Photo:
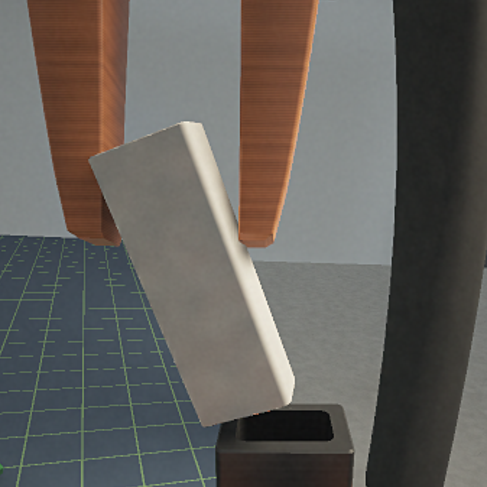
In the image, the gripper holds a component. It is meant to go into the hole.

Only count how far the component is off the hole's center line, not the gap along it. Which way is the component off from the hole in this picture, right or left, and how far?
Left, 6.4 mm
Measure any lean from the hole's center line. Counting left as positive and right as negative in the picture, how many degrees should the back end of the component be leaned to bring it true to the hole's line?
-20°
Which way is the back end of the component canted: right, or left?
It's canted left.
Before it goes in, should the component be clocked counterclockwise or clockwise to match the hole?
counterclockwise
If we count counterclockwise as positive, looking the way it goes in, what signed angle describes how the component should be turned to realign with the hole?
7°
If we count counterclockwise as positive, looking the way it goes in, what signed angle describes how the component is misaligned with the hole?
-7°
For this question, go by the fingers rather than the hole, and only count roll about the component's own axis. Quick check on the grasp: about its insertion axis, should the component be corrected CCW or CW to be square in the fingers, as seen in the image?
CCW
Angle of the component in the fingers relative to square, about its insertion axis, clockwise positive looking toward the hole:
+7°
